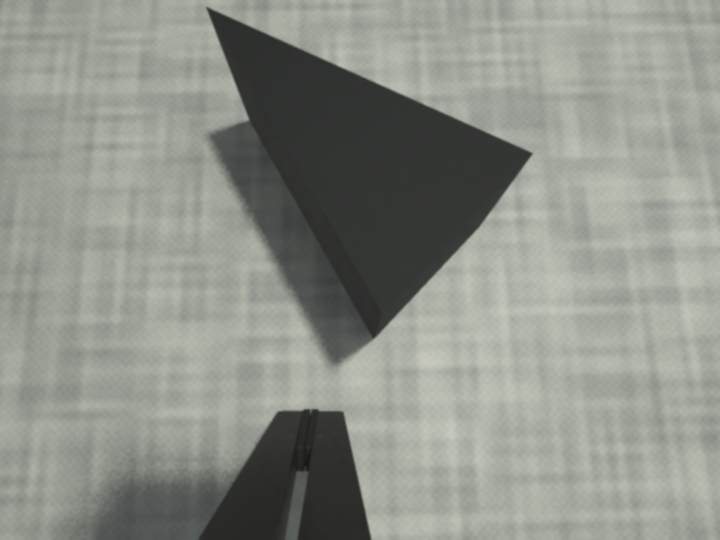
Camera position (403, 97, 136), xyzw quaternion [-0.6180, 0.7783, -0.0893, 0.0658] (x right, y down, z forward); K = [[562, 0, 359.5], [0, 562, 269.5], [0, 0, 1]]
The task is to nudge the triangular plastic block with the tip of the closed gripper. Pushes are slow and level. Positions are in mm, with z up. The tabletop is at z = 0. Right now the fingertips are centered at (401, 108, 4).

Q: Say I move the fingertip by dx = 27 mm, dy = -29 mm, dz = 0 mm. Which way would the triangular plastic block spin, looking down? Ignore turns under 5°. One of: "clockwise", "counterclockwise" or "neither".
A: counterclockwise

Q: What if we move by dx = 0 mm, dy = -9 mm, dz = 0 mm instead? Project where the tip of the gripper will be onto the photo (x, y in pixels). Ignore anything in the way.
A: (351, 410)

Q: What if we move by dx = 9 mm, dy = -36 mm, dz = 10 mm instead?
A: (462, 341)
